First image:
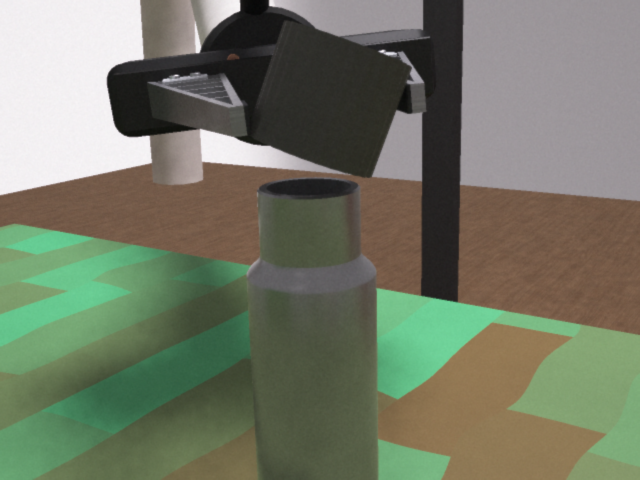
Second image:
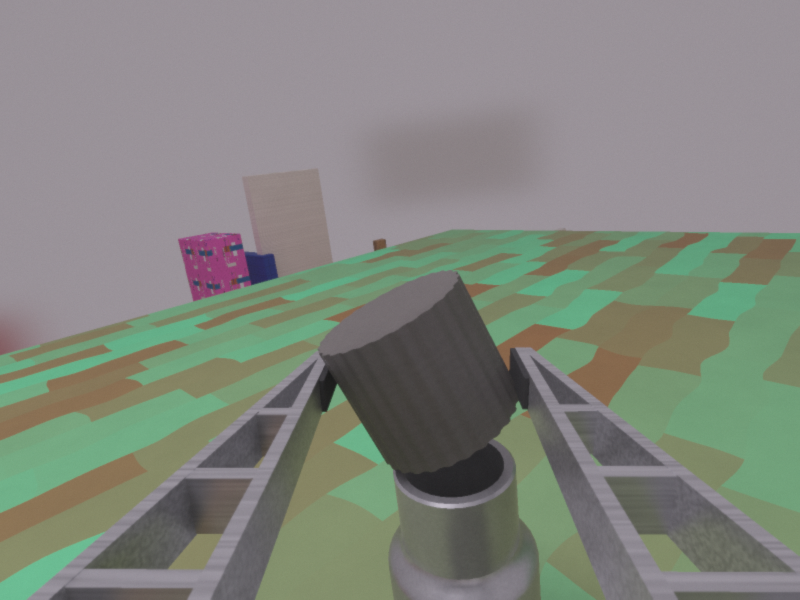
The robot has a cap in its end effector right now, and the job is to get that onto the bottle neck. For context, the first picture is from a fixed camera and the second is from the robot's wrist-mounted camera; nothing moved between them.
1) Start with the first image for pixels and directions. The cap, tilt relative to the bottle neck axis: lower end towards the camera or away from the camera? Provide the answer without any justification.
Towards
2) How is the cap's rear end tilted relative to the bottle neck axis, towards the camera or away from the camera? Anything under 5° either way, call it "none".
none
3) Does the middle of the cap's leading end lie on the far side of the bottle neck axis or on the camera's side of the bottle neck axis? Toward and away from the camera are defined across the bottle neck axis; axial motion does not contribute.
Camera's side
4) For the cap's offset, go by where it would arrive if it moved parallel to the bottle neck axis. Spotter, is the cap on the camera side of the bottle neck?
Yes
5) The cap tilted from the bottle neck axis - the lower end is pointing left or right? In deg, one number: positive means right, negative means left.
-21.2
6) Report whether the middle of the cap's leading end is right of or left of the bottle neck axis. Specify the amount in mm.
0.5 mm right
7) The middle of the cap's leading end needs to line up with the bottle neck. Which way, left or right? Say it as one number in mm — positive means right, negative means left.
-0.5
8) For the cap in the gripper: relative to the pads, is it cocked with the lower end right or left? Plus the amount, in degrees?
26.2° left
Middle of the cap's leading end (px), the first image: (309, 154)
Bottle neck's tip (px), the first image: (308, 186)
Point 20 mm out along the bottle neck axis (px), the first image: (306, 112)
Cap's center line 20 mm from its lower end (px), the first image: (335, 82)
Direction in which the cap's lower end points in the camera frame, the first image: [-0.34, 0.92, 0.18]
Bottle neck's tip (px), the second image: (453, 463)
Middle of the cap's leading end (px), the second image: (448, 418)
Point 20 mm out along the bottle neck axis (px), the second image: (445, 385)
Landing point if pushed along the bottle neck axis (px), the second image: (452, 453)
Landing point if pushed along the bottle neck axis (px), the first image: (310, 189)
